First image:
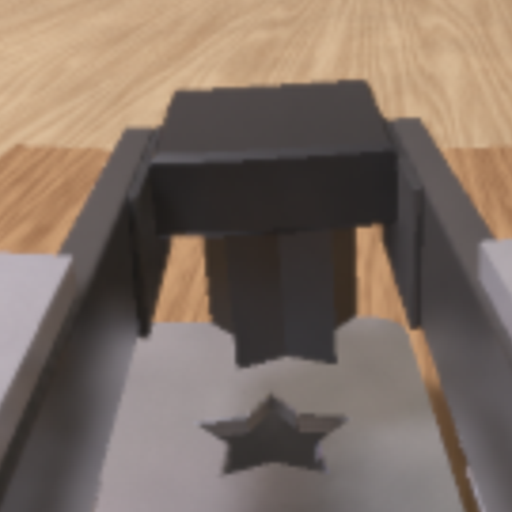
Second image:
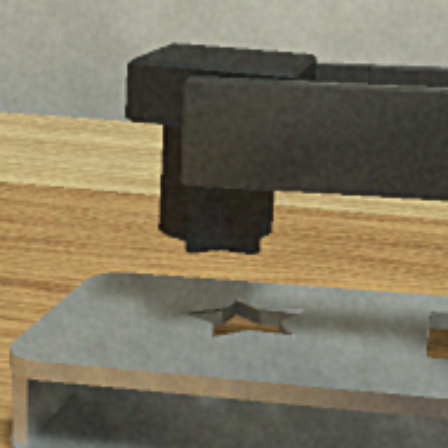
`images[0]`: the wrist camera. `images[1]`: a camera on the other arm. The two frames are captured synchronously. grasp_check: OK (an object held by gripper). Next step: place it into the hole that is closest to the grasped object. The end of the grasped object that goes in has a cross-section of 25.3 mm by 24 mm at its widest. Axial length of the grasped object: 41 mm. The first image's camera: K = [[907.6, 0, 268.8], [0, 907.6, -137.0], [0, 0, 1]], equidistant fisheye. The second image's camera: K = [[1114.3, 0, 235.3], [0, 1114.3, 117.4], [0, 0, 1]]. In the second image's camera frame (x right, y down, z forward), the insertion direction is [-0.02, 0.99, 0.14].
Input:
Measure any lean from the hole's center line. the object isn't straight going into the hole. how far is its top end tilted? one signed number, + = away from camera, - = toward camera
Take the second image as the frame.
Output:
-2.1°
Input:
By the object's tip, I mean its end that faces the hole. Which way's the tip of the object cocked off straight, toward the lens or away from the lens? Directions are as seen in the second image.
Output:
Away
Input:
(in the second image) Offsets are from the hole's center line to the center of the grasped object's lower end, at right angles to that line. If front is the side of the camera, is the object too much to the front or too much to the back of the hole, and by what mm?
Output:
Too much to the back, 3.9 mm.
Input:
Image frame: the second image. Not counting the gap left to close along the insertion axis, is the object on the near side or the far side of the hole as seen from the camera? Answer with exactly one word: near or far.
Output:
far
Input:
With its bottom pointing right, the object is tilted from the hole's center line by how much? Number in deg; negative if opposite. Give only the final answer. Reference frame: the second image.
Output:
-2.2
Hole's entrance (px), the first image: (272, 434)
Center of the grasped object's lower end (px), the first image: (285, 337)
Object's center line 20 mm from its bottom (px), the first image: (278, 234)
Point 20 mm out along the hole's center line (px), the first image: (269, 336)
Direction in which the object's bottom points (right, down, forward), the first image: [0.06, 1.00, 0.04]
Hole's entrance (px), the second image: (244, 318)
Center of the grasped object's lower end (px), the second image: (217, 242)
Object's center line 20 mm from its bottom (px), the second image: (222, 152)
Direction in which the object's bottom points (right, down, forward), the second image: [-0.06, 0.98, 0.18]
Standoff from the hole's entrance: 15.7 mm
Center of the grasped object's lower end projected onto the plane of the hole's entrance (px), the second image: (215, 311)
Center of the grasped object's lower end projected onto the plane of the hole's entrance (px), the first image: (287, 412)
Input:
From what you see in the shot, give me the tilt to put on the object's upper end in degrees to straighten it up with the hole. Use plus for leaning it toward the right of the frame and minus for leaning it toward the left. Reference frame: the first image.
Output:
1.6°
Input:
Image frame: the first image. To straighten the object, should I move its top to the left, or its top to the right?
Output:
Top to the right
